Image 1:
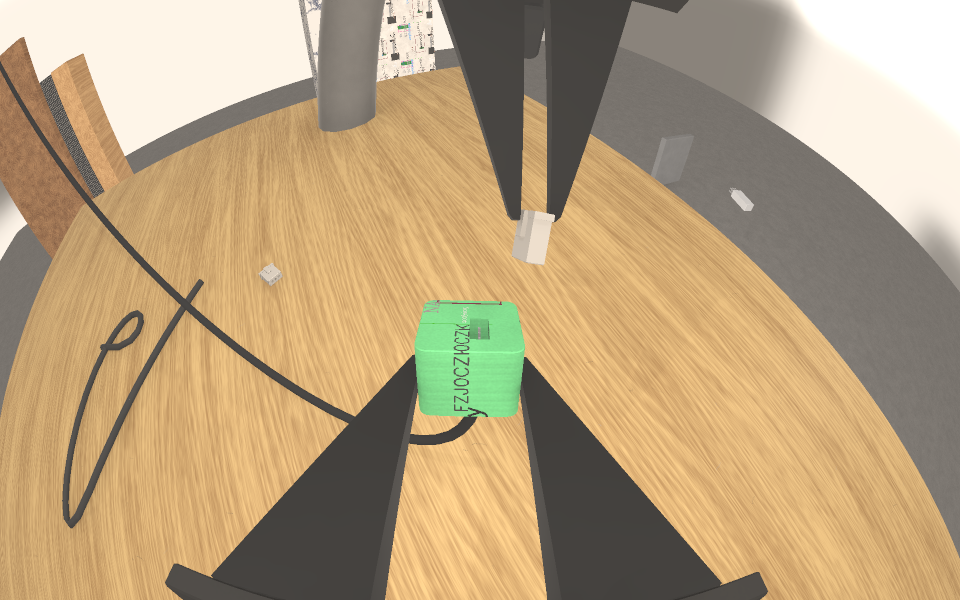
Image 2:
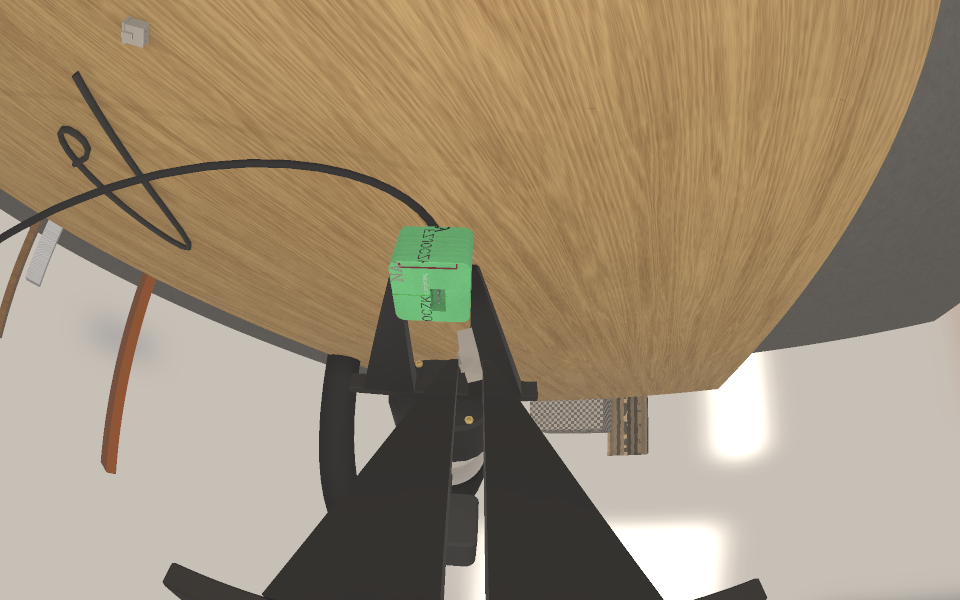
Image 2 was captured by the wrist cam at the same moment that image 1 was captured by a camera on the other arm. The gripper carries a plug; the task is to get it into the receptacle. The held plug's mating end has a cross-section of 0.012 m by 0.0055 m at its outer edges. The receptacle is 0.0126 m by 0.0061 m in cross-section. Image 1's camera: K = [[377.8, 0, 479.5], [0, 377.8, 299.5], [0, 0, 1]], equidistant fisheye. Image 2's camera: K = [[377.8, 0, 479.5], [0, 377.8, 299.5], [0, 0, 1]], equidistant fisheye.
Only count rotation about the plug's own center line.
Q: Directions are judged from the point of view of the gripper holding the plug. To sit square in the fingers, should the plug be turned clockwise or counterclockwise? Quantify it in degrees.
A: 14° clockwise

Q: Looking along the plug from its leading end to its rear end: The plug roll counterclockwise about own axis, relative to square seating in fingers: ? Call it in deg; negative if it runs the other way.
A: -14
